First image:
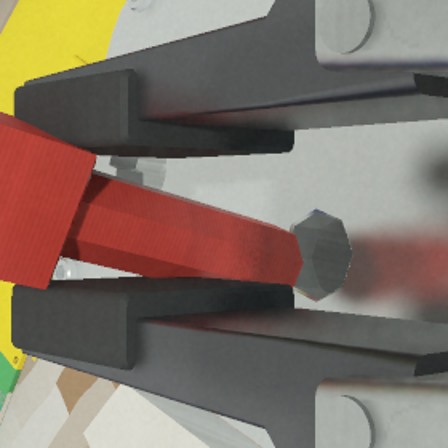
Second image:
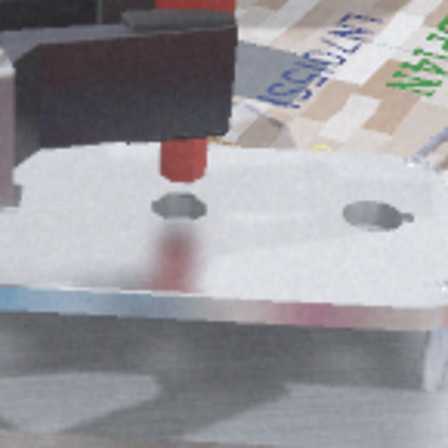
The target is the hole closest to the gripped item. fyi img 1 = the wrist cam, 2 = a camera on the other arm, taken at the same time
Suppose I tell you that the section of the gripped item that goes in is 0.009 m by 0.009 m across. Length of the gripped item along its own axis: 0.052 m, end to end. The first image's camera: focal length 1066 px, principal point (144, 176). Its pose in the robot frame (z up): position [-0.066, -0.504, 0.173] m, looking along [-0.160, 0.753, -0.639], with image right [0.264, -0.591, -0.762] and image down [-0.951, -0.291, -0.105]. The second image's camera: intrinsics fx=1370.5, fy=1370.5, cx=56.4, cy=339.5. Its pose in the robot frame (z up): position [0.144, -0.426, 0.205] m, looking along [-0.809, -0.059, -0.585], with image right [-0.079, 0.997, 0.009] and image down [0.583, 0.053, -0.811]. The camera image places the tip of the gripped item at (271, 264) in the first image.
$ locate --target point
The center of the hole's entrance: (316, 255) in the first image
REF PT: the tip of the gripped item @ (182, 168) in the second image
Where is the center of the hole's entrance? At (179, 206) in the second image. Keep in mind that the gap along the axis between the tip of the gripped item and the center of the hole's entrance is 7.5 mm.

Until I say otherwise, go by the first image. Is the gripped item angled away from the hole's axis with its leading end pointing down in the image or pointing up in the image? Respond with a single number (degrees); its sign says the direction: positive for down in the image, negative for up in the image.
7

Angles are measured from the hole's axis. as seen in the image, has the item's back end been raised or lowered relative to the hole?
it's been raised.

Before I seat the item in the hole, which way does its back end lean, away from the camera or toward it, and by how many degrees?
Toward the camera, by 2 degrees.

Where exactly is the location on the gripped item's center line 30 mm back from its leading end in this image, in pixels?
(84, 214)

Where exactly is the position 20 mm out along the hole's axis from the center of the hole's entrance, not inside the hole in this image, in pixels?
(200, 245)

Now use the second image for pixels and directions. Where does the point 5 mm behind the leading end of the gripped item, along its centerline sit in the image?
(183, 147)

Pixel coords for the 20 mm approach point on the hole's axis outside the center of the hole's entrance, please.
(186, 114)

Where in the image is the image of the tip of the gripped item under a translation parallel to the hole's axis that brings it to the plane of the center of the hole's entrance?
(179, 202)

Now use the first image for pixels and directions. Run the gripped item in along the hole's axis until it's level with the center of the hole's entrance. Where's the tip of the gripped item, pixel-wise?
(312, 267)

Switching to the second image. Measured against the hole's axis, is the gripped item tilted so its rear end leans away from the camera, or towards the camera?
Towards

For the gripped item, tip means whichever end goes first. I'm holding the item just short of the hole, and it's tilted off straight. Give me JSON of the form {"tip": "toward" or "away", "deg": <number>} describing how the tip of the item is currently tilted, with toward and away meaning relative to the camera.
{"tip": "away", "deg": 7}
